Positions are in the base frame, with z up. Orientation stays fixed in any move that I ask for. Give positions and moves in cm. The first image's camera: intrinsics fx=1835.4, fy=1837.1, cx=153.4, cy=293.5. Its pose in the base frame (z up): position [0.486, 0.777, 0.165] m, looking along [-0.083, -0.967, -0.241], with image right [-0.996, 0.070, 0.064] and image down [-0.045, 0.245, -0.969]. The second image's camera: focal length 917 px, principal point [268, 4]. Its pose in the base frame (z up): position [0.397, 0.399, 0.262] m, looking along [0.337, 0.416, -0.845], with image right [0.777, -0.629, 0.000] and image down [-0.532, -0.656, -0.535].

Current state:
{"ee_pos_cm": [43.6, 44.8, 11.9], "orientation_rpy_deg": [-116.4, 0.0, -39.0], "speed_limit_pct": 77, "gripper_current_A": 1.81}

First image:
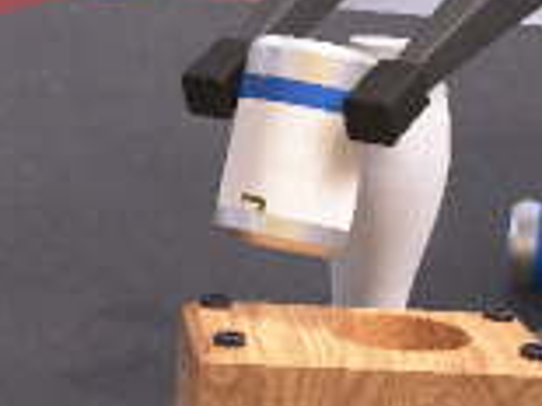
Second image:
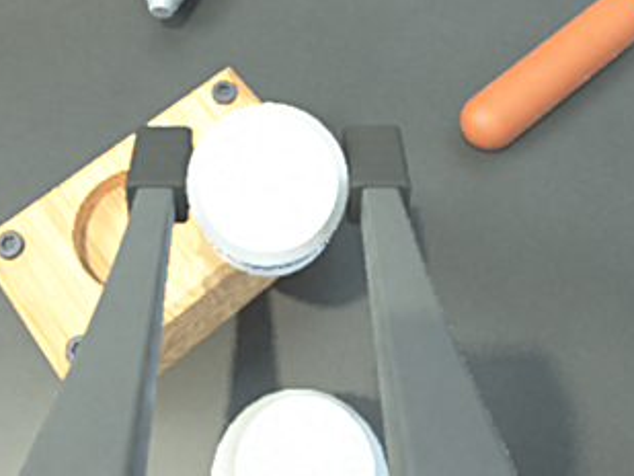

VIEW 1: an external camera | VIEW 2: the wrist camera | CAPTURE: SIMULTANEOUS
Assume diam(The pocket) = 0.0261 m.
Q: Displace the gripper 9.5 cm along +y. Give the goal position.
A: [43.6, 54.3, 11.9]
